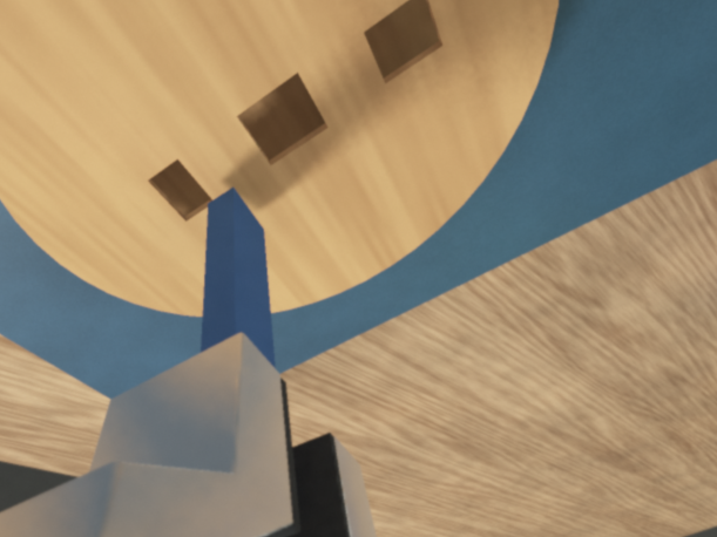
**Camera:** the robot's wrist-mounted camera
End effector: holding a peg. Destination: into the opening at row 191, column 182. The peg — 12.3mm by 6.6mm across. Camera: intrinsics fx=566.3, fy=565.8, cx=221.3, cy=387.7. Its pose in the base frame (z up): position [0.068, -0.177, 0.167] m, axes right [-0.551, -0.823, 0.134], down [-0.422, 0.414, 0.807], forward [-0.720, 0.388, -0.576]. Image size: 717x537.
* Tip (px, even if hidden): (236, 215)
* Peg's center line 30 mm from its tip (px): (238, 299)
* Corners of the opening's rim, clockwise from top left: (147, 180), (177, 158), (214, 202), (186, 221)
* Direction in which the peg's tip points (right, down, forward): [0.01, -0.73, 0.69]
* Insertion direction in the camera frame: [-0.13, -0.81, 0.58]
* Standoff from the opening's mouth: 5.3 mm
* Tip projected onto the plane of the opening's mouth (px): (233, 200)
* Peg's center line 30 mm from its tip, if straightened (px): (260, 314)
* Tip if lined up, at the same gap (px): (184, 206)
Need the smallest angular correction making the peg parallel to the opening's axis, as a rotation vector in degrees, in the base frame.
[2, -11, 0]
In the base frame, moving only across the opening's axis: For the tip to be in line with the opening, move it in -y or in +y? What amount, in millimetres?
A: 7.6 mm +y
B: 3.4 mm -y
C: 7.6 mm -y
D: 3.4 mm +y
A
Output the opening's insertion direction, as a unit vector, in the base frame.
[0.00, 0.00, -1.00]
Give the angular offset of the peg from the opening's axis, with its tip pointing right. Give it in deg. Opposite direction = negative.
6.8
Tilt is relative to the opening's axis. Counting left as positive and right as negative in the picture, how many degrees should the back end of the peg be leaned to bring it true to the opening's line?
-6.8°
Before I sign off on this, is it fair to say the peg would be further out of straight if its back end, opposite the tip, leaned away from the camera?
No
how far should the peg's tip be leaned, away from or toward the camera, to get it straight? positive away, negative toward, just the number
-9.1°
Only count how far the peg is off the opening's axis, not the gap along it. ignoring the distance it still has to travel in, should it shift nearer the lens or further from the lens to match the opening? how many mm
nearer the lens, 4.9 mm
